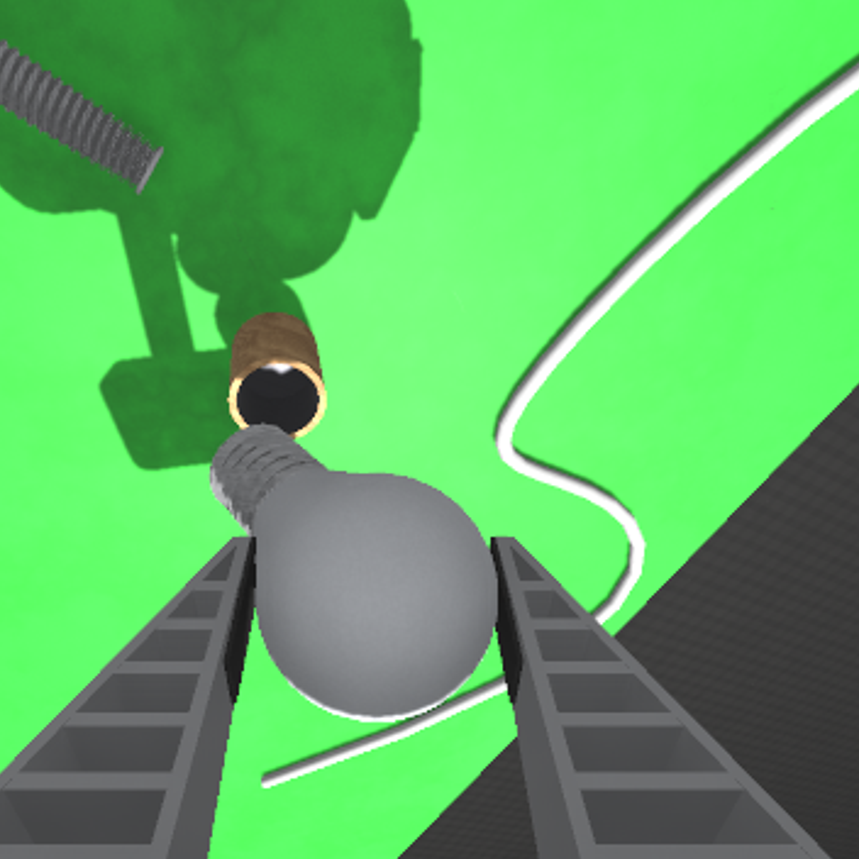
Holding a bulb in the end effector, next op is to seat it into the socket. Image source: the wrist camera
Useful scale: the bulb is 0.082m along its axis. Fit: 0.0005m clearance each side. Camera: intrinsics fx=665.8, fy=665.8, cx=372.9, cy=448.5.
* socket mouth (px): (278, 401)
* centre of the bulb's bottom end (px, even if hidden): (251, 464)
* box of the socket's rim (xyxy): [236, 364, 319, 435]
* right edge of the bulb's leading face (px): (289, 452)
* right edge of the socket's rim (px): (319, 400)
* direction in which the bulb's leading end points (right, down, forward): [-0.59, -0.46, 0.66]
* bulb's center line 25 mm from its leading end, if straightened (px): (250, 525)
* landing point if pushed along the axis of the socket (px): (251, 389)
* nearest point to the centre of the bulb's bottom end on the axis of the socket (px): (282, 477)
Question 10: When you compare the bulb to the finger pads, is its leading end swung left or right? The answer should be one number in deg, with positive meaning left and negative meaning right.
36
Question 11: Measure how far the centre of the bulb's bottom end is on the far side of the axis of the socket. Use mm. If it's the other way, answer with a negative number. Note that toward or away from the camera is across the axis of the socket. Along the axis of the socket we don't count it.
-4.6
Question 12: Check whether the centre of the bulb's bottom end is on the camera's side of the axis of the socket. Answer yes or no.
yes
